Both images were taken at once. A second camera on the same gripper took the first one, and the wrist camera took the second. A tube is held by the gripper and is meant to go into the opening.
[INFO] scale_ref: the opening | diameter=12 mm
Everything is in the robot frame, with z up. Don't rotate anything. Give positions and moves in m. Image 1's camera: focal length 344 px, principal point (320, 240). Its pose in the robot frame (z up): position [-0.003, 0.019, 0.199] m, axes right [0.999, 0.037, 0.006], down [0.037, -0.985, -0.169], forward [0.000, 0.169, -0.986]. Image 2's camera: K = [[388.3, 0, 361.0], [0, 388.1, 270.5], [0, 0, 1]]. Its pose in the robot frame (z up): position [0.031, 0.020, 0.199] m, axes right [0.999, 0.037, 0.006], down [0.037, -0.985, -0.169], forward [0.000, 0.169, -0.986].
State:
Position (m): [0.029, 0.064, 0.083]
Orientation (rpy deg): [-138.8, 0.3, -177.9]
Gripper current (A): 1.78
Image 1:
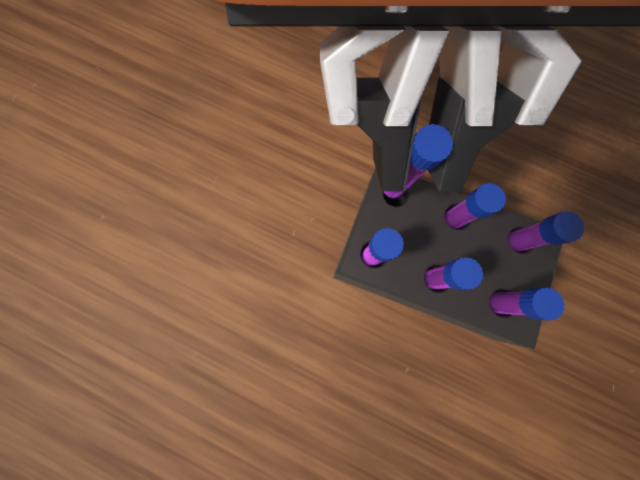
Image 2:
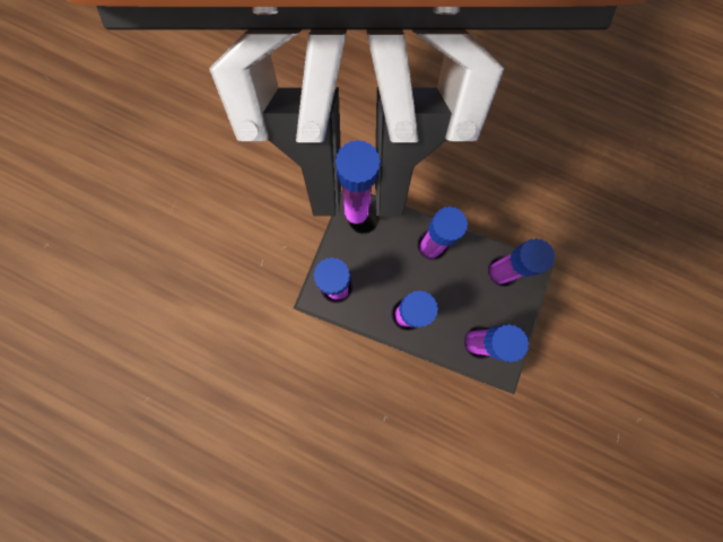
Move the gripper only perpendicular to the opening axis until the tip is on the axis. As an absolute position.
[0.032, 0.063, 0.083]

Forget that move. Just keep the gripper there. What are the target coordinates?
[0.029, 0.064, 0.083]
